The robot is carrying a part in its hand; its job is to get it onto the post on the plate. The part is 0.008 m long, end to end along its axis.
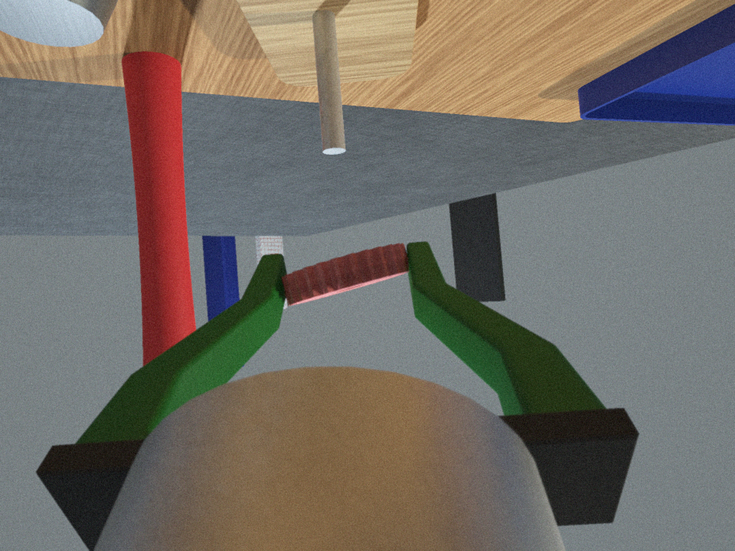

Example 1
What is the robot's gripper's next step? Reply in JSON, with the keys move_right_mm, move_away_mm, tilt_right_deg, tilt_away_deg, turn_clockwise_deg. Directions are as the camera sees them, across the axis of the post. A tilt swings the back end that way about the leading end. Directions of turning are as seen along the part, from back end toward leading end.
{"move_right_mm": 0.0, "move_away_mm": 9.5, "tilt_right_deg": -11, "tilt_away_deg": 2, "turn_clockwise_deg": 0}
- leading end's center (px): (342, 261)
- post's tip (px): (334, 151)
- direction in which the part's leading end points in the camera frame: [-0.27, -0.96, 0.06]
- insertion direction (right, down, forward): [-0.08, -1.00, 0.03]
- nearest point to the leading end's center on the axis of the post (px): (343, 263)
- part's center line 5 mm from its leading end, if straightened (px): (344, 279)
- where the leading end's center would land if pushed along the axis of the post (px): (333, 142)
